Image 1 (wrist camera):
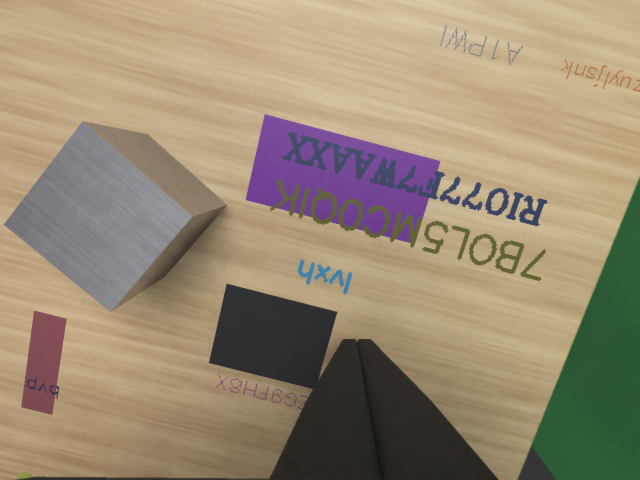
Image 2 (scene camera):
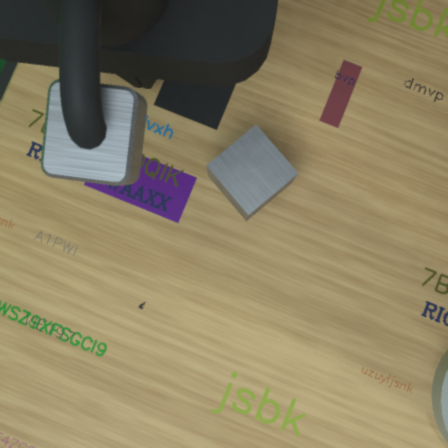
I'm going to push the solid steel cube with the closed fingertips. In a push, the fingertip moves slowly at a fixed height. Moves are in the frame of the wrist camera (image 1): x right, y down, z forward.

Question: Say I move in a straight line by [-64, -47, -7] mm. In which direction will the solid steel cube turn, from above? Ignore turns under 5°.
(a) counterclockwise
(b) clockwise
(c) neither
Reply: c

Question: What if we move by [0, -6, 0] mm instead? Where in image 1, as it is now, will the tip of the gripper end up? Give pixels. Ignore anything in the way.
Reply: [356, 340]

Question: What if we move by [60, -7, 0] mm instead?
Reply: [518, 336]
